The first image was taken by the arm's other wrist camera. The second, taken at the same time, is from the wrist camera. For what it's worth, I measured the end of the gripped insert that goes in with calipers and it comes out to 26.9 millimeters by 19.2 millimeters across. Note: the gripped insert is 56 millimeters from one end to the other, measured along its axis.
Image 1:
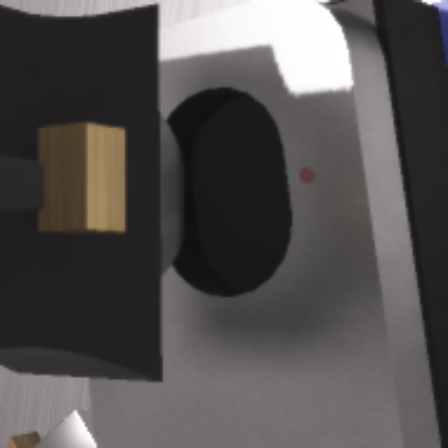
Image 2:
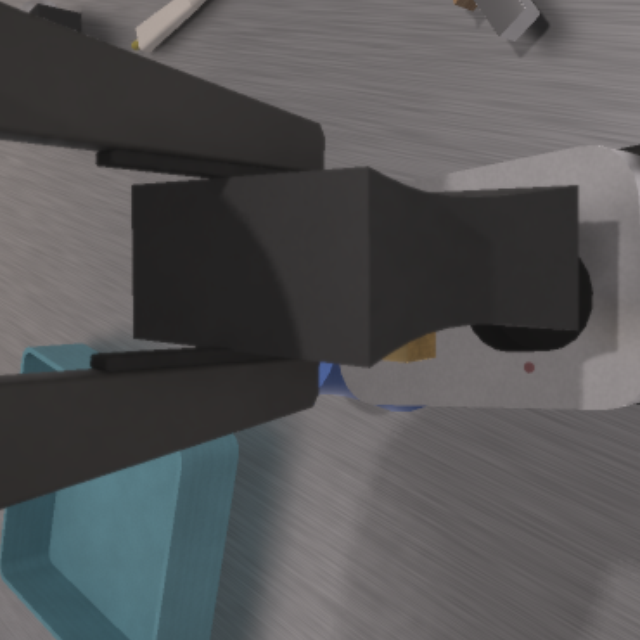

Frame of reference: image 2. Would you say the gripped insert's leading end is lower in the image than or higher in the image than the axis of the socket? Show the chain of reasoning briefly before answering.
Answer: Tip at (488, 255), socket at (524, 296)
Gap along the axis ≈ 9.9 mm
Pushed straight in, it lands at (520, 256)
Its miss has a component of 40.7 px toward the top of the picture
Scale that way ≈ 5.55 px/mm
Offset = 40.7 / 5.55 = 7.3 mm
=> Higher

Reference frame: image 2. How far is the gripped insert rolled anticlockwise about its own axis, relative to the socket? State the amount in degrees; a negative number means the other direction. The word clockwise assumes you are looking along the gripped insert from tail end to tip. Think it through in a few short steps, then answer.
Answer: Across its tip, its midline runs from (488, 208) to (488, 302)
Matched to the socket, that would run from (484, 208) to (493, 302)
So it's rolled about 6° clockwise
=> -6

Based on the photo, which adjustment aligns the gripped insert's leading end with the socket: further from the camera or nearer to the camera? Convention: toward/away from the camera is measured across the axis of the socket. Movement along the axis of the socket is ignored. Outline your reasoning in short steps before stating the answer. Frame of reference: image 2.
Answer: Image 2: tip at (488, 255), socket at (524, 296)
Image 1: tip at (129, 199), socket at (219, 191)
Let g be the gap along the axis, d the offset away from image 2's camera, and s the offset downward in image 2
s ≈ -7.3 mm
In image 2 it looks 5.6 mm out along the axis: 0.55 g + 0.84 d + 0.04 s = 5.6
In image 1 it looks 1.6 mm across the axis (down is positive): 0.99 d - 0.14 s = 1.6
Solving: g = 9.8 mm, d = 0.6 mm
=> Nearer

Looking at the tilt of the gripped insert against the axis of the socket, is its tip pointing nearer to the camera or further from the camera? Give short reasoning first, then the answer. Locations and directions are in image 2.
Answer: Tip at (488, 255)
50 mm back along its center line: (271, 263)
If it were straight, that would be at (263, 252)
The difference has a component of 7.6 px nearer to the camera
At about 5.04 px/mm, that's 7.6 / 5.04 = 1.5 mm
Its tail end leans asin(1.5 / 50) = 2° that way, so its tip points further from the camera
=> Further

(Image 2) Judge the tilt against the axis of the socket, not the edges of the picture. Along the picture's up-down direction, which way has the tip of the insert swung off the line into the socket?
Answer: Upward

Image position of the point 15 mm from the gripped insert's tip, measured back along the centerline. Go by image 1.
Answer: (57, 191)

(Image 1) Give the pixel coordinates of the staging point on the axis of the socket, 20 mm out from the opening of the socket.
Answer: (129, 186)

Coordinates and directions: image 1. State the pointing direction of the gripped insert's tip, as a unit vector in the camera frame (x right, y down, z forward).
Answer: [0.65, 0.06, 0.76]

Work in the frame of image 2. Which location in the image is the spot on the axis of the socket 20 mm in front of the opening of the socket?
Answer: (456, 299)

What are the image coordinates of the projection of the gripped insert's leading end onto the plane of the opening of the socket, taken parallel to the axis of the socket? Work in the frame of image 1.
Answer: (172, 201)

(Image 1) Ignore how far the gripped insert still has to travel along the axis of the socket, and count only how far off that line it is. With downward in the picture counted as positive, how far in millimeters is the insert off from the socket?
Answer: +1.5 mm

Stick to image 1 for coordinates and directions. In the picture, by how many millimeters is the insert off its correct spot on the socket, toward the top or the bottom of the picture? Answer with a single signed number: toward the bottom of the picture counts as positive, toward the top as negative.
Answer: +1.5 mm
